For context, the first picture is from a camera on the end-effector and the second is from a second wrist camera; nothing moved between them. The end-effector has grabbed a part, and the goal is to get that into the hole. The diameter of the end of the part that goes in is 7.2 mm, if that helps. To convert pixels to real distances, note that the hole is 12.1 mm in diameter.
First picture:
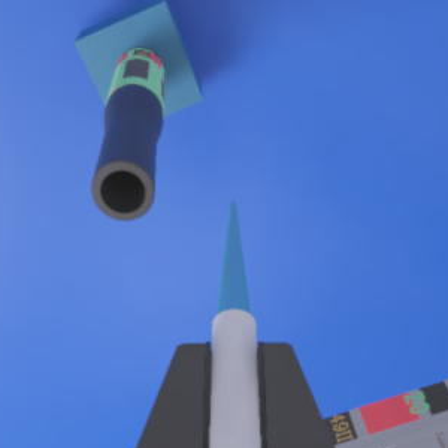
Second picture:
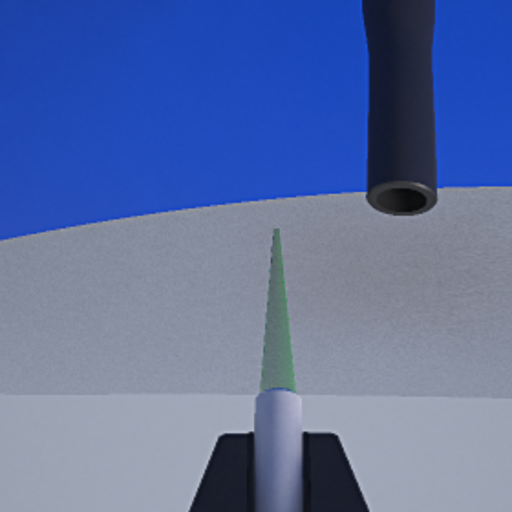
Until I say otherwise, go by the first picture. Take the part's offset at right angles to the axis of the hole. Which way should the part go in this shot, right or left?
It should go left.
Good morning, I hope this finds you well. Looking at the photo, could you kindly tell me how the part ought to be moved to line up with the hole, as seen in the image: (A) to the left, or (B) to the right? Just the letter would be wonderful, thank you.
A
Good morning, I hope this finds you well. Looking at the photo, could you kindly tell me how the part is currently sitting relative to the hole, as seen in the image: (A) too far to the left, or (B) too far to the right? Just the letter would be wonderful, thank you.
B
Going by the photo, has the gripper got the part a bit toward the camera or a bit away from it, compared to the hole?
A bit toward the camera, 0.9 mm.
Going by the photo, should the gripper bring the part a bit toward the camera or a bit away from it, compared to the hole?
A bit away from the camera, 0.9 mm.
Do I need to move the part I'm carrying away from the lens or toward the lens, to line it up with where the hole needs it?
I need to move it away from the lens.
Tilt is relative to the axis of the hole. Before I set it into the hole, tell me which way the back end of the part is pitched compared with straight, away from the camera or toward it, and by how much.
Away from the camera by 13°
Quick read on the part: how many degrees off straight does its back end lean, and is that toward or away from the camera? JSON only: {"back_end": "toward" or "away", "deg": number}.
{"back_end": "away", "deg": 13}
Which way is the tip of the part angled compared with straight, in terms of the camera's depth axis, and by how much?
Toward the camera, 13°
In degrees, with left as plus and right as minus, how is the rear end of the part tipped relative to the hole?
+4°
